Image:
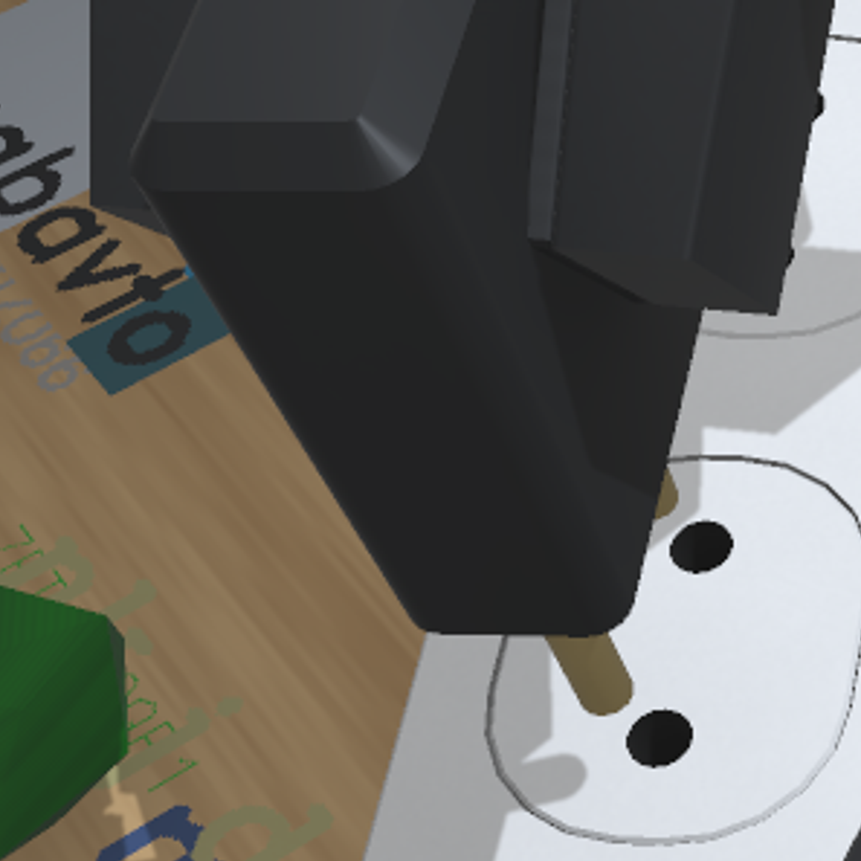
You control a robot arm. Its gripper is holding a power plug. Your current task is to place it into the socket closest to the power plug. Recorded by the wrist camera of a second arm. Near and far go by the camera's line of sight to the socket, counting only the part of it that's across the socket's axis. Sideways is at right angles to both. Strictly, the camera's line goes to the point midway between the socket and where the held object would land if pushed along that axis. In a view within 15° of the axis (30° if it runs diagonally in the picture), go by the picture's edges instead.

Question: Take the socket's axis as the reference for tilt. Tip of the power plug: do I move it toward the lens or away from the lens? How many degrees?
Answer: Away from the lens, 3°
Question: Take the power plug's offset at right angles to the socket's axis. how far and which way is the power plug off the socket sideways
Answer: 2.0 mm left
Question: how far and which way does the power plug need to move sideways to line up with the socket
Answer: 2.0 mm right
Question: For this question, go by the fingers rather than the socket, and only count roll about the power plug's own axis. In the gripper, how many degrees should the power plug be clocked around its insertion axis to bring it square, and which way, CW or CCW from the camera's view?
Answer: 6° CW
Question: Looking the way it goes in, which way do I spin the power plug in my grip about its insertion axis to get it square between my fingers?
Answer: Clockwise
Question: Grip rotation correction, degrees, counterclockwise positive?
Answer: -6°
